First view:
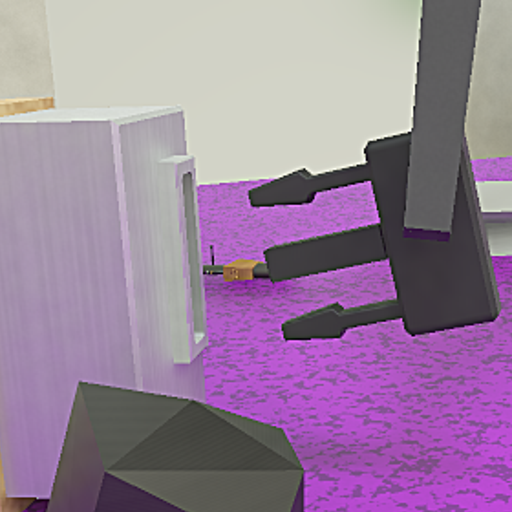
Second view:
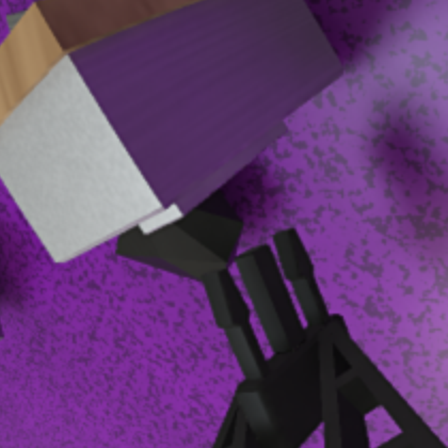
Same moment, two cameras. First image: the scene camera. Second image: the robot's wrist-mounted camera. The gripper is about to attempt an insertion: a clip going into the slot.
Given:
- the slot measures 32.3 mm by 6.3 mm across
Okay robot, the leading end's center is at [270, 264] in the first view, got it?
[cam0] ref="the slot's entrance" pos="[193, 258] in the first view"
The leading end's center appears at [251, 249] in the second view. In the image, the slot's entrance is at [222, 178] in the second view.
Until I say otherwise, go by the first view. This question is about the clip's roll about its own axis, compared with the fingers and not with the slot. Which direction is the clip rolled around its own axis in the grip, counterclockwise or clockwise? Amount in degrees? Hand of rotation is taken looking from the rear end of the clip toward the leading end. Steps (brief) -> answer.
Across its leading end, its midline runs from [251, 189] to [288, 338]
Square in the fingers, that would run from [263, 193] to [277, 338]
So it's rolled about 25° counterclockwise
Answer: 25° counterclockwise
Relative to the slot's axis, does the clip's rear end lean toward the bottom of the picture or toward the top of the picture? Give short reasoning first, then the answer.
Leading end at [270, 264]
30 mm back along its center line: [428, 231]
If it were straight, that would be at [433, 263]
The difference has a component of 32.3 px toward the top of the picture
At about 5.64 px/mm, that's 32.3 / 5.64 = 5.7 mm
Its rear end leans asin(5.7 / 30) = 11° that way, so its leading end points toward the bottom of the picture
Answer: up
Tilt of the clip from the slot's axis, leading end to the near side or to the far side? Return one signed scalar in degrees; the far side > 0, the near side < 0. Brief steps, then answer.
If it were straight, the clip would be seen about 77° from end-on
It's seen about 71° from end-on
Its rear end leans 77 - 71 = 6° to the near side, so its leading end points to the far side
Answer: 6
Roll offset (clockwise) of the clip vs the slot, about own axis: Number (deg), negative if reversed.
3
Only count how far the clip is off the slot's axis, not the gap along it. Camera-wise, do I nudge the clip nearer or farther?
farther
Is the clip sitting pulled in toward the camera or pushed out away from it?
Pulled in toward the camera, 4.4 mm.
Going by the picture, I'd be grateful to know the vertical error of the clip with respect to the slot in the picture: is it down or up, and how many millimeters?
Down, 1.2 mm
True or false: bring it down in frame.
False
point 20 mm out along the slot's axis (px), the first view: [296, 258]
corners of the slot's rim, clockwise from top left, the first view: [181, 175], [191, 170], [204, 336], [195, 345]
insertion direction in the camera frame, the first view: [-0.99, -0.01, 0.15]
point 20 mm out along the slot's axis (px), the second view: [275, 261]
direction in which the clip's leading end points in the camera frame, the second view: [-0.36, -0.93, -0.11]
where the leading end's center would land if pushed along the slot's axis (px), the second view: [209, 185]
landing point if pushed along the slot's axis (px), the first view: [186, 265]
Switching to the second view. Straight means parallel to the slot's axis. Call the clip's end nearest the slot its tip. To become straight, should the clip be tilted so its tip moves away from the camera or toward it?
It should be tilted so its tip moves toward the camera.
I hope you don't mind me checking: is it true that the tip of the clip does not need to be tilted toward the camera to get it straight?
No
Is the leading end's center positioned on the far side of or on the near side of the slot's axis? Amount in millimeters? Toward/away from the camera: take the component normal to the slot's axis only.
3.4 mm to the far side
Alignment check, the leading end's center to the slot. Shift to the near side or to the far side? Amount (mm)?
3.4 mm to the near side
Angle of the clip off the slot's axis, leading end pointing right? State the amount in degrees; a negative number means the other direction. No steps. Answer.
11
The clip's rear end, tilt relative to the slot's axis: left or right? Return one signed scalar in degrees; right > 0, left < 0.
-11
